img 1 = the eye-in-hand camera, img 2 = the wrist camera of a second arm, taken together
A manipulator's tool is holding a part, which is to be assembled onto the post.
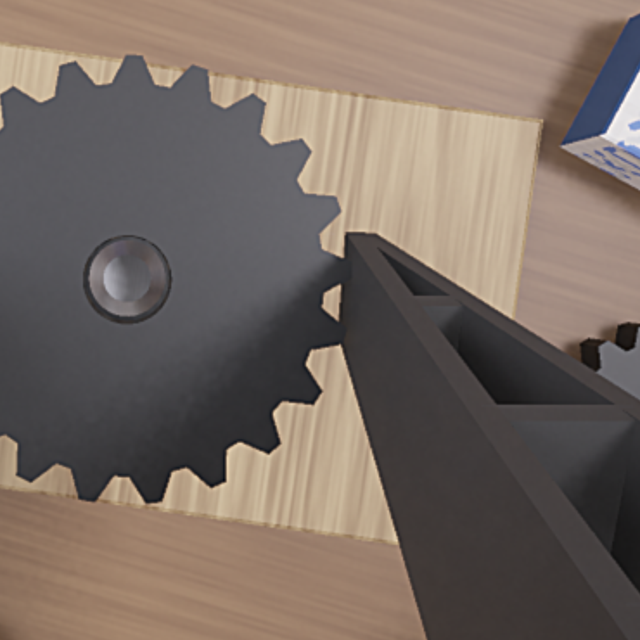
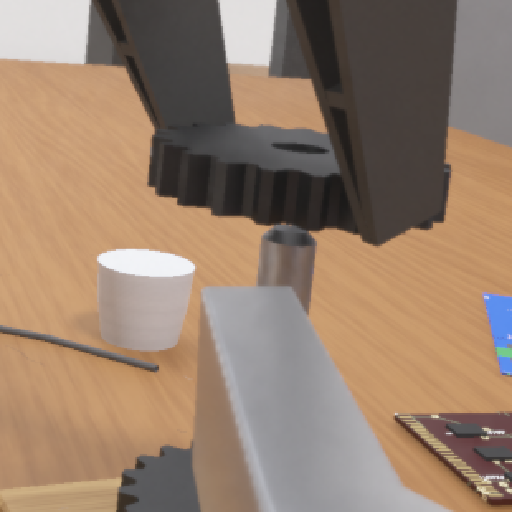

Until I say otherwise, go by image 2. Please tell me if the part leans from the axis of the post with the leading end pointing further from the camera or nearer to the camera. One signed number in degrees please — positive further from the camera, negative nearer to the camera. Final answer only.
0
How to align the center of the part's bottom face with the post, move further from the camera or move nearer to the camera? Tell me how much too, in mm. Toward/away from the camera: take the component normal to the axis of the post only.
0.0 mm
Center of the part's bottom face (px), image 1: (127, 278)
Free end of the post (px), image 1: (127, 278)
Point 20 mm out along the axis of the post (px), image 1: (127, 280)
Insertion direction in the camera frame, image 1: [0.00, 0.00, 1.00]
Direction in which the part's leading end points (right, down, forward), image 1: [0.00, 0.00, 1.00]
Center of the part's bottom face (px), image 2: (294, 197)
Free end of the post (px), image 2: (290, 228)
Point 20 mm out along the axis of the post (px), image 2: (302, 124)
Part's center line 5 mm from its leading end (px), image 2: (297, 170)
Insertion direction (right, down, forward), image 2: [-0.09, 0.98, 0.16]
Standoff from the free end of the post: 6.1 mm
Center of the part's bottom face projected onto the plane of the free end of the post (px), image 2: (290, 228)
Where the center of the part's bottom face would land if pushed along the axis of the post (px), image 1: (127, 278)
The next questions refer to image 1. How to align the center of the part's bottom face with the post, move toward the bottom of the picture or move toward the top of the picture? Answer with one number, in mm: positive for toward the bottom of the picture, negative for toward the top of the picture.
0.0
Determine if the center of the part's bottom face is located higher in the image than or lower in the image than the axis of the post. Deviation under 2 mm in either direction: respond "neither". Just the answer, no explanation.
neither
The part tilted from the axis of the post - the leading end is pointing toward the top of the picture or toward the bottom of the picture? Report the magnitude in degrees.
0°
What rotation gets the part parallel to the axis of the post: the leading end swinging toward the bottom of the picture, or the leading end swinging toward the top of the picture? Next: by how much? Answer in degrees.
0°
